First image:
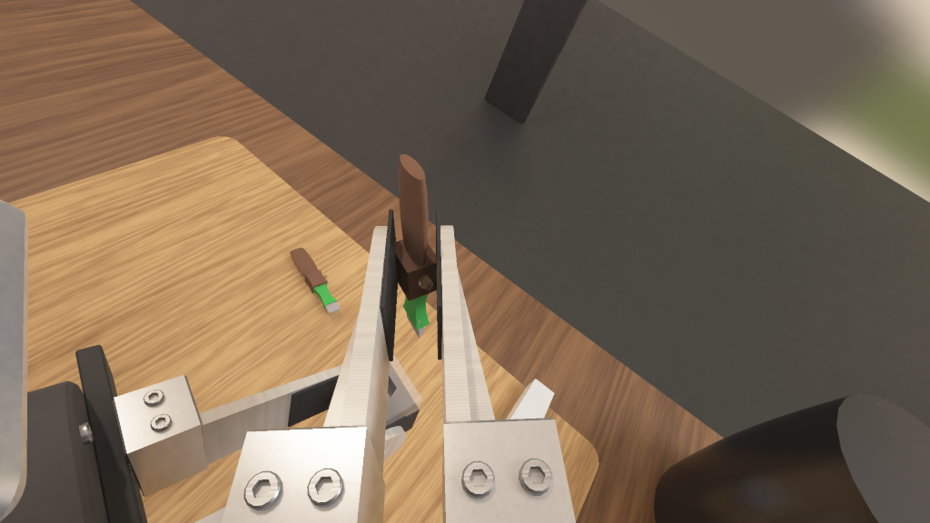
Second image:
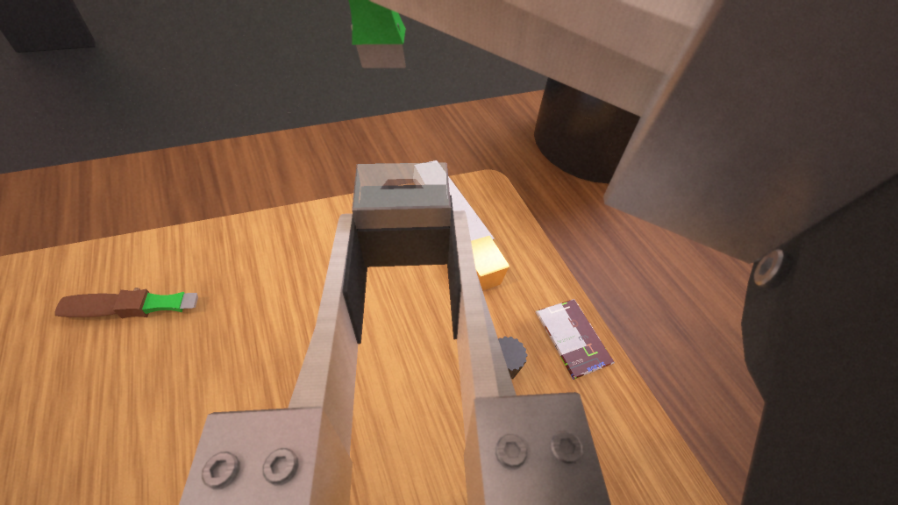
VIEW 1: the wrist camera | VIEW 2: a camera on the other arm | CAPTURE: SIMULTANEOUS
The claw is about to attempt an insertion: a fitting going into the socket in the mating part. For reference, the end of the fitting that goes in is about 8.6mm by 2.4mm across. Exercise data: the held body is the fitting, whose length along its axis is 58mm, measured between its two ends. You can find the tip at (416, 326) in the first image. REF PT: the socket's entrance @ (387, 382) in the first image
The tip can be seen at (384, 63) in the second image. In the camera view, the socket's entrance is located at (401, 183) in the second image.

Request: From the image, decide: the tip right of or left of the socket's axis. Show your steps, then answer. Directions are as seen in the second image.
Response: Tip at (384, 63), socket at (401, 183)
Gap along the axis ≈ 25.6 mm
Pushed straight in, it lands at (394, 164)
Its miss has a component of 5.3 px left
Scale that way ≈ 4.15 px/mm
Offset = 5.3 / 4.15 = 1.3 mm
So: Left

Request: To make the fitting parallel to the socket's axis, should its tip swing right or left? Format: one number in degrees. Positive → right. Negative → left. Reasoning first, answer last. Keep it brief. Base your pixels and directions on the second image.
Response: Tip at (384, 63)
10 mm back along its center line: (374, 14)
If it were straight, that would be at (379, 9)
The difference has a component of 5.7 px left
At about 5.75 px/mm, that's 5.7 / 5.75 = 1.0 mm
Its tail end leans asin(1.0 / 10) = 6° that way, so its tip points right
So: -6

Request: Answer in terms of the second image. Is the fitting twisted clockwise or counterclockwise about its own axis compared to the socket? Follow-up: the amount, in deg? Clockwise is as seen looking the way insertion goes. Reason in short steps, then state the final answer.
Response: Across its tip, its midline runs from (363, 63) to (406, 63)
Matched to the socket, that would run from (363, 65) to (406, 62)
So it's rolled about 6° clockwise
So: Clockwise, 6°

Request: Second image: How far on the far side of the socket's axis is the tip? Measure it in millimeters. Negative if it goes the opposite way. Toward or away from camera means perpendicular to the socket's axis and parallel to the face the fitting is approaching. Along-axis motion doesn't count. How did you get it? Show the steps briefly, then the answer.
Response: The second image: tip at (384, 63), socket at (401, 183)
The first image: tip at (416, 326), socket at (387, 382)
Let g be the gap along the axis, d the offset away from the second image's camera, and s the offset to the right in the second image
s ≈ -1.3 mm
In the second image it looks 23.4 mm out along the axis: 0.72 g + 0.69 d + 0.01 s = 23.4
In the first image it looks 3.9 mm across the axis (right is positive): 0.67 d + 0.74 s = 3.9
Solving: g = 25.6 mm, d = 7.3 mm
So: 7.3

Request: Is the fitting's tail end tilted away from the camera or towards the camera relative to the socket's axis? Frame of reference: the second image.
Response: Towards

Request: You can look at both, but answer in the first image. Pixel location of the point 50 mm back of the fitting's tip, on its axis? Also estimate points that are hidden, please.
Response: (412, 196)

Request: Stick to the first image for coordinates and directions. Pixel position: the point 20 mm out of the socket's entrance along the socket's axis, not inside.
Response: (396, 350)

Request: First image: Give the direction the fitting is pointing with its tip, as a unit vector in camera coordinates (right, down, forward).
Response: [-0.07, 0.68, 0.73]

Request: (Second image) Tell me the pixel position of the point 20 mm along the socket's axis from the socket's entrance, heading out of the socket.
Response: (395, 109)

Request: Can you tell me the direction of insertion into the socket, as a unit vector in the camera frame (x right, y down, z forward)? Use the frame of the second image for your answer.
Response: [-0.03, 0.60, 0.80]

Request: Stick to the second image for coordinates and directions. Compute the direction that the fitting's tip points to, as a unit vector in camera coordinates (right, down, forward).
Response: [0.04, 0.44, 0.90]

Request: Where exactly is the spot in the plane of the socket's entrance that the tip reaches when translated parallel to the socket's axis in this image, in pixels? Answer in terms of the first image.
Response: (402, 369)

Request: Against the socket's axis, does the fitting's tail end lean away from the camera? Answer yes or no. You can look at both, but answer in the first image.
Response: No

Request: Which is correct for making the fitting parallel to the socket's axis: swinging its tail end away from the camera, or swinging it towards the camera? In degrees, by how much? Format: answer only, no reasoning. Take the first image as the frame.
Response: Away, 4°
